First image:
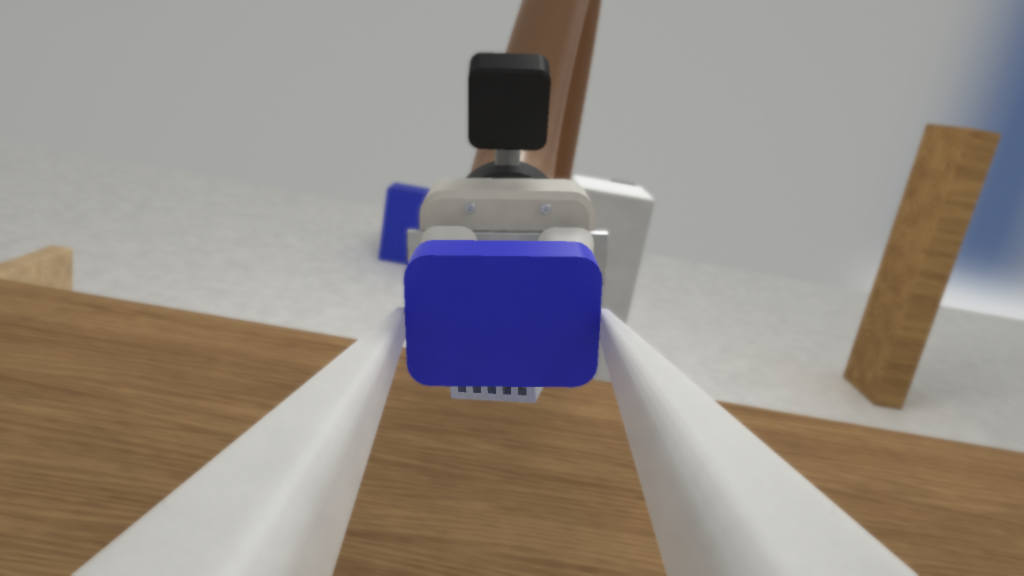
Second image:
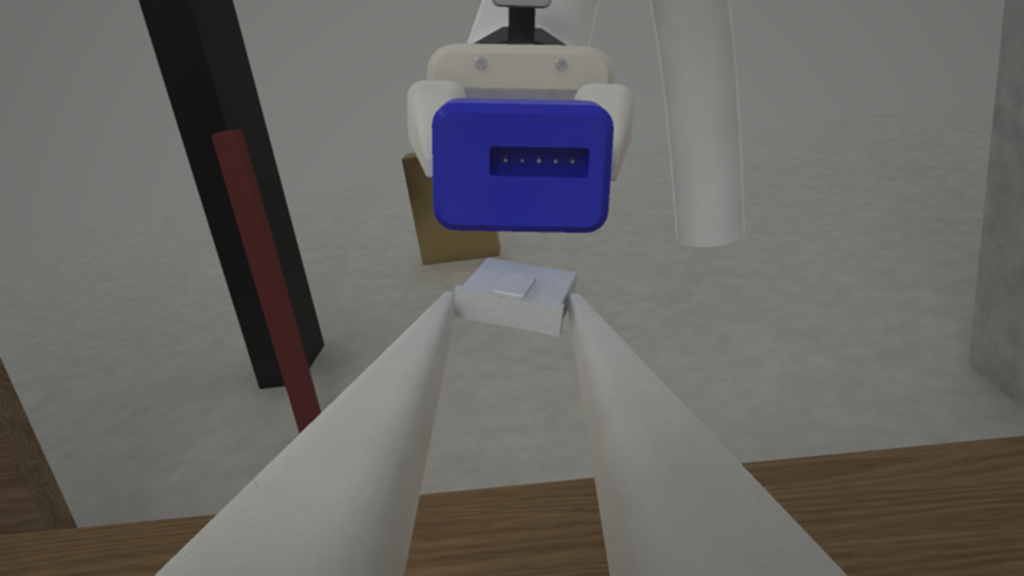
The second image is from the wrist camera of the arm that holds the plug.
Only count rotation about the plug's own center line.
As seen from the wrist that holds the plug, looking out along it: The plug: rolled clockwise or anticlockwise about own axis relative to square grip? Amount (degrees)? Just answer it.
4° clockwise
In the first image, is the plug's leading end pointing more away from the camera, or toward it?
Toward
